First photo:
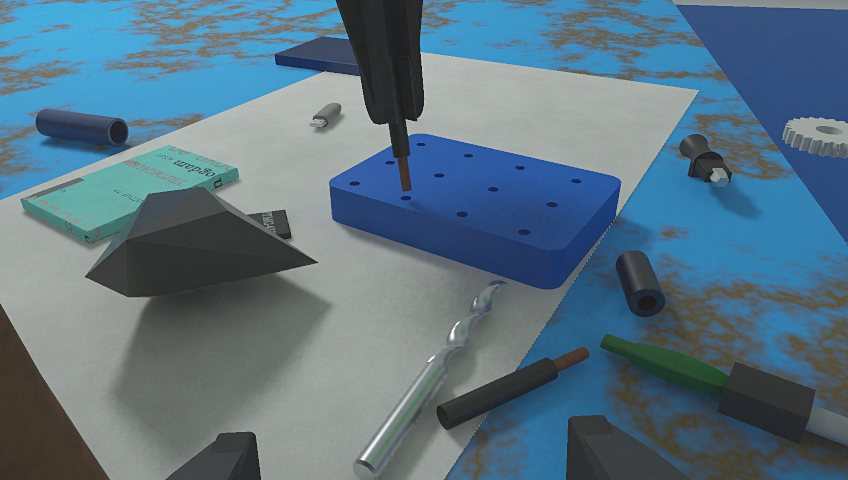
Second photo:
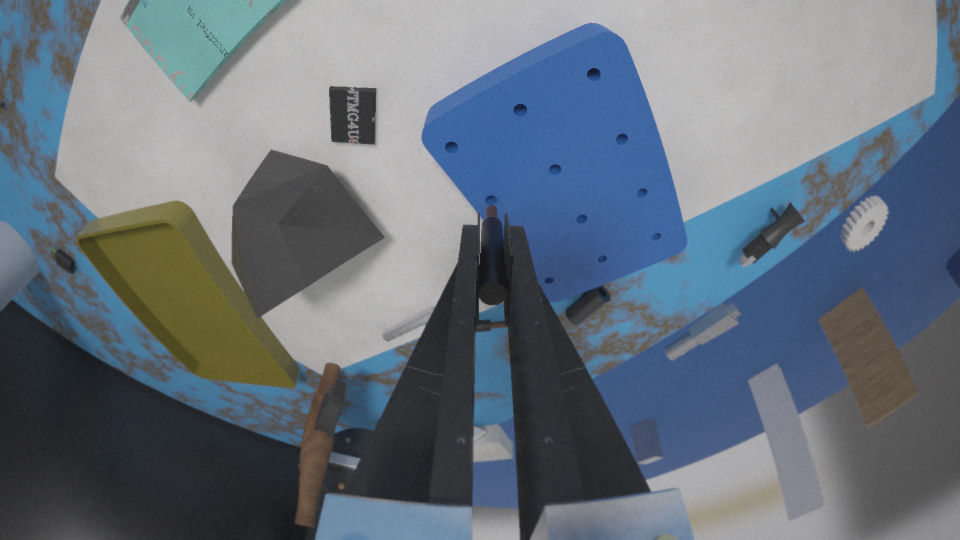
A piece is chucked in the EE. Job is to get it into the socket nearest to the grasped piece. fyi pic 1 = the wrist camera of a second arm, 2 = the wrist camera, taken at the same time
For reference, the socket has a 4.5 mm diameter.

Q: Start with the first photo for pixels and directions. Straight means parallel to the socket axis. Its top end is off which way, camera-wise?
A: Away from the camera.
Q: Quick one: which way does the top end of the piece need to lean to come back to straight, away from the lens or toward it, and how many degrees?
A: Toward the lens, 12°
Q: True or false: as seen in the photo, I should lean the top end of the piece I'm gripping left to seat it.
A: False
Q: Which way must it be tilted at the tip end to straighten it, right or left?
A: left
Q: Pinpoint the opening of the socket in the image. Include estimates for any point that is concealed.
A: [405, 198]
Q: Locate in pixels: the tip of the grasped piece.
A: [407, 190]
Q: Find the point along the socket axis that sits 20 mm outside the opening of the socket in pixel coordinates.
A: [405, 153]
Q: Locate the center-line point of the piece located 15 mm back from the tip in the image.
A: [401, 154]
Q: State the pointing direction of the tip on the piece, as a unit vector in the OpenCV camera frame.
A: [0.14, 0.94, 0.31]
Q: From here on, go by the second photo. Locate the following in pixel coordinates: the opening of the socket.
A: [491, 200]
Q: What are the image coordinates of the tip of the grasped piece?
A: [491, 209]
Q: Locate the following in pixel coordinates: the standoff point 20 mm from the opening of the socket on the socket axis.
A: [493, 235]
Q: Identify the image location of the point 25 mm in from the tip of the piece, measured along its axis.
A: [492, 241]
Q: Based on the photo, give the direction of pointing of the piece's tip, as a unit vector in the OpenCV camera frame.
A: [0.02, -0.53, 0.84]
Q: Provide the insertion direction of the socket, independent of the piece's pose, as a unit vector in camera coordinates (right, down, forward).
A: [-0.01, -0.72, 0.69]
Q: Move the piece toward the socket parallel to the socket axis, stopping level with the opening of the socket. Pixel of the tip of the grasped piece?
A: [491, 202]
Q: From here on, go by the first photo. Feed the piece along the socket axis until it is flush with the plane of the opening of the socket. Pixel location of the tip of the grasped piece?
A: [407, 199]
